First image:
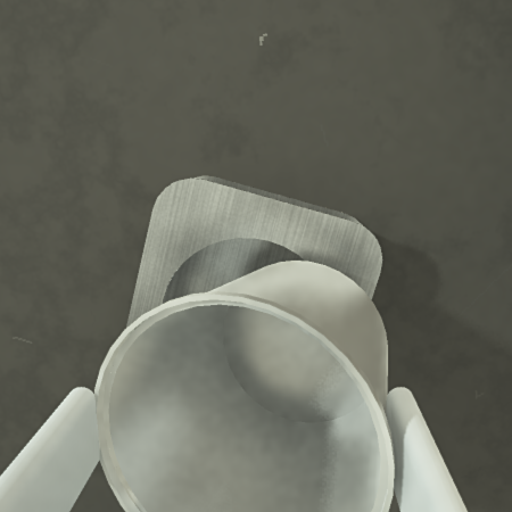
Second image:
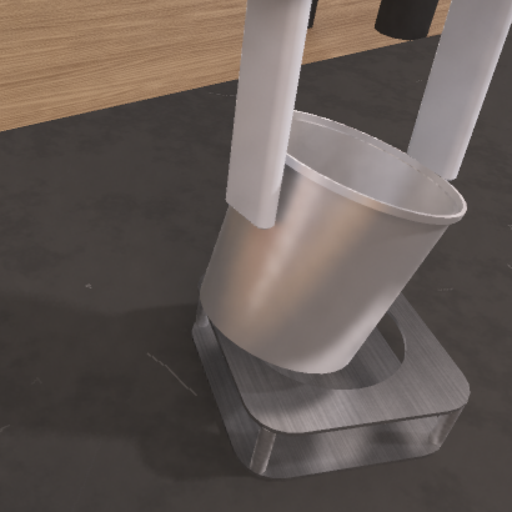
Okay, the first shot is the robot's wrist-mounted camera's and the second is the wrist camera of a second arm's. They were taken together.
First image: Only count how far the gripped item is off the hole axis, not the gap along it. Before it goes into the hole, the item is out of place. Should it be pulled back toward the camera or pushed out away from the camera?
Pulled back
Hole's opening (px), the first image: (246, 323)
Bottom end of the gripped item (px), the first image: (300, 344)
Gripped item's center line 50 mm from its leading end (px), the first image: (240, 434)
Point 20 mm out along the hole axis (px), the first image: (240, 348)
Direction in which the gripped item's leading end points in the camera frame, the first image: [0.27, -0.17, 0.95]
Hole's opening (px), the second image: (321, 327)
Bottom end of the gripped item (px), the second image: (277, 317)
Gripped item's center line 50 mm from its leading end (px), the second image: (350, 176)
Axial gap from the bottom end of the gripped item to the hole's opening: 7.3 mm
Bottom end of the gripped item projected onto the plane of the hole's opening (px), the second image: (273, 334)
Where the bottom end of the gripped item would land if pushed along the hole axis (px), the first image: (300, 335)
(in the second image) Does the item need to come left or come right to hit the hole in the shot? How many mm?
Right, 14.7 mm
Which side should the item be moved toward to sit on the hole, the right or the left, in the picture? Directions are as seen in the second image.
right
